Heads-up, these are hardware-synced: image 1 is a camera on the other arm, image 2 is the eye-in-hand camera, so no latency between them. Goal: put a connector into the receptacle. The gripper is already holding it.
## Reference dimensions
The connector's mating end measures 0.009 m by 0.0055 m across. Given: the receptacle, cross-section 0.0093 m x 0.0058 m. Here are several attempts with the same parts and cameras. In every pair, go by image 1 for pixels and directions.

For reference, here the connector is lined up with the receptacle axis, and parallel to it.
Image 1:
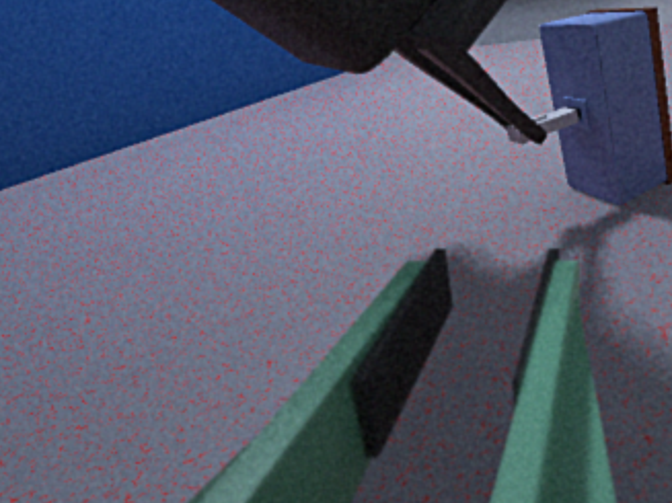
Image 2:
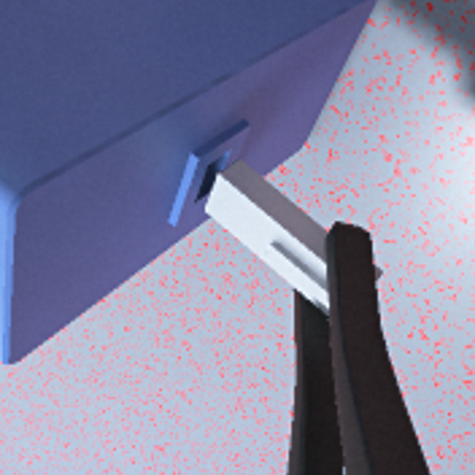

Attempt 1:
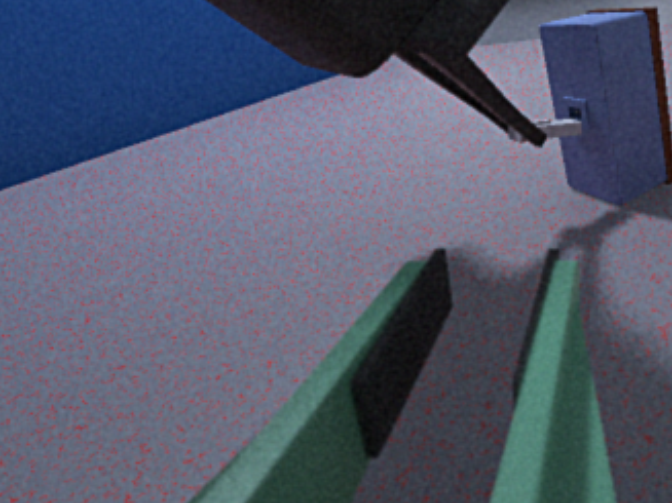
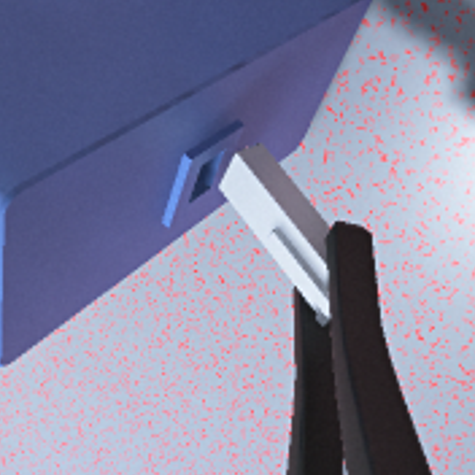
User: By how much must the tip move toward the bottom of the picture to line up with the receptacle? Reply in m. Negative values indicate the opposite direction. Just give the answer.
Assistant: -0.0055

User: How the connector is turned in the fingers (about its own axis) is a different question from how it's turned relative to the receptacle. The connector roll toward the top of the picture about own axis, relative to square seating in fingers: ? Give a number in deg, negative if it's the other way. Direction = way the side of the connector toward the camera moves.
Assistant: 0

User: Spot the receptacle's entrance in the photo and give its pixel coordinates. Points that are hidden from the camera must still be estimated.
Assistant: (575, 113)

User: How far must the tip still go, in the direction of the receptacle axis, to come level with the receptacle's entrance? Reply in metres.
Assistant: 0.0021 m

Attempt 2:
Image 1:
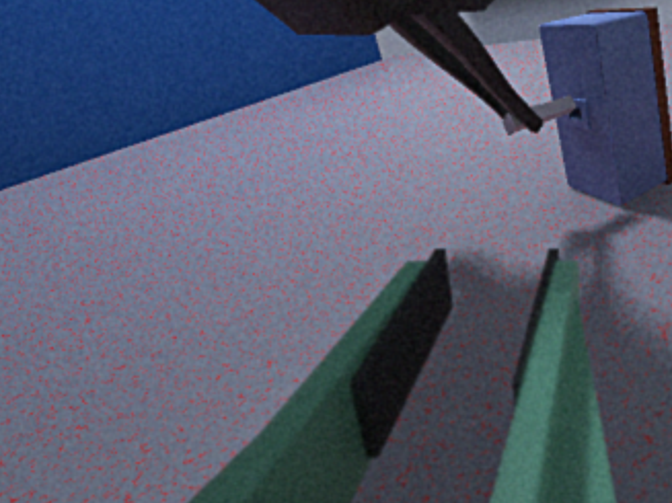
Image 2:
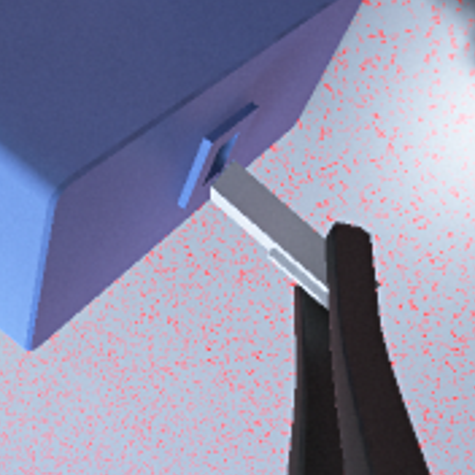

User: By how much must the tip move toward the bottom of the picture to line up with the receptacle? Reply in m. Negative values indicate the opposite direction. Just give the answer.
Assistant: 0.0044

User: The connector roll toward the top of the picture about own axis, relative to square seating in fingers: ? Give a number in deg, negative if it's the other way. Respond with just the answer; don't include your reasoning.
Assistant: 31

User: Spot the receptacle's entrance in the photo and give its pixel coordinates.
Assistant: (575, 113)

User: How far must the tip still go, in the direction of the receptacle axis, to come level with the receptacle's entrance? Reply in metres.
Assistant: 0.0033 m

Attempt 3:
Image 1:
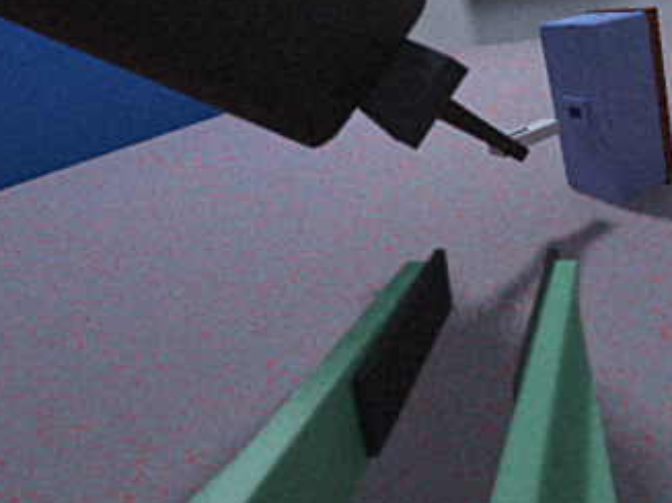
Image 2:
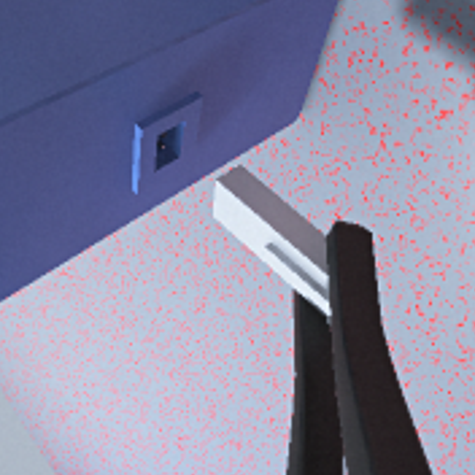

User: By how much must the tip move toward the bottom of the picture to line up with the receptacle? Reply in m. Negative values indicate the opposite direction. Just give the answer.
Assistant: -0.0015

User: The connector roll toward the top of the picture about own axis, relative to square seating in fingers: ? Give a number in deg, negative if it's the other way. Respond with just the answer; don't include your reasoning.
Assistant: 8

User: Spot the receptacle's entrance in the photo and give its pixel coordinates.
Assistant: (575, 113)

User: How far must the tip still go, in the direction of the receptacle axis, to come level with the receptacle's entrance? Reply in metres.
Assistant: 0.0123 m
